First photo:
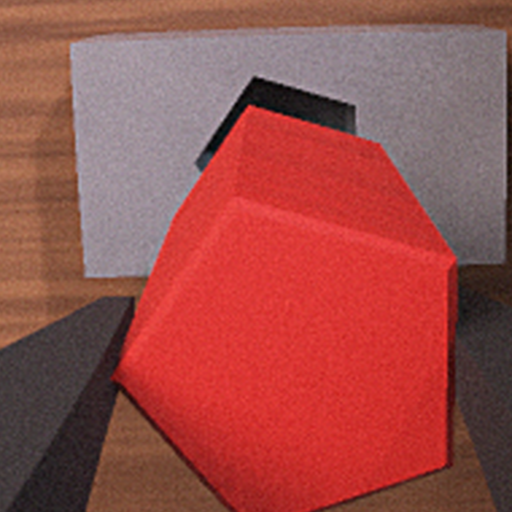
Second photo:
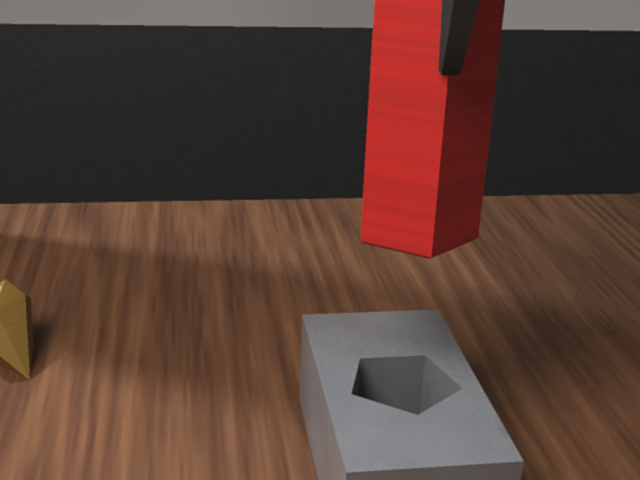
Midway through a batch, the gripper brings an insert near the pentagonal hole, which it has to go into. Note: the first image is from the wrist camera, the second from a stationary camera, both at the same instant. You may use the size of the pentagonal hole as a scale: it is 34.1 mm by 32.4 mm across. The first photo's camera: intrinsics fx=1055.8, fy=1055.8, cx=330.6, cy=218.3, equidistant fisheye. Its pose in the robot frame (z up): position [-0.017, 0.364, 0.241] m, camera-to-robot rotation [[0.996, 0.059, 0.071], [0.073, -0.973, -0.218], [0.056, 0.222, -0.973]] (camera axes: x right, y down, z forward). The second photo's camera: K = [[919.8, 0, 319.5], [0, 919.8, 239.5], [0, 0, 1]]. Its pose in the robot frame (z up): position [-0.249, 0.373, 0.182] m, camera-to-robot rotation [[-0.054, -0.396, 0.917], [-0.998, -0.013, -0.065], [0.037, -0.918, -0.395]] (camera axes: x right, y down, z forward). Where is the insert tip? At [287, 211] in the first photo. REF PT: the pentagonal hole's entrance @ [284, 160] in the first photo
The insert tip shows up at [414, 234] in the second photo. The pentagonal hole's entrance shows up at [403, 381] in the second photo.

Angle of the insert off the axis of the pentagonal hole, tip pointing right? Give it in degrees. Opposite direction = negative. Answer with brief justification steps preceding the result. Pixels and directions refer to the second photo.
Tip at [414, 234]
50 mm back along its center line: [429, 58]
If it were straight, that would be at [429, 58]
The difference has a component of 0.1 px left
At about 3.86 px/mm, that's 0.1 / 3.86 = 0.0 mm
Its rear end leans asin(0.0 / 50) = 0° that way
Final answer: 0
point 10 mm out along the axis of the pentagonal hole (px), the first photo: [284, 169]
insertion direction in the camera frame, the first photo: [-0.06, -0.22, 0.97]
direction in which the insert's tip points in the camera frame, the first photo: [-0.06, -0.22, 0.97]
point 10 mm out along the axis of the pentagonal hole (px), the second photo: [405, 352]
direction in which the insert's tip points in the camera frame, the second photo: [-0.04, 0.92, 0.39]
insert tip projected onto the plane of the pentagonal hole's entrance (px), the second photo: [402, 381]
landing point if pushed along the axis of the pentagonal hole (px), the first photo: [284, 159]
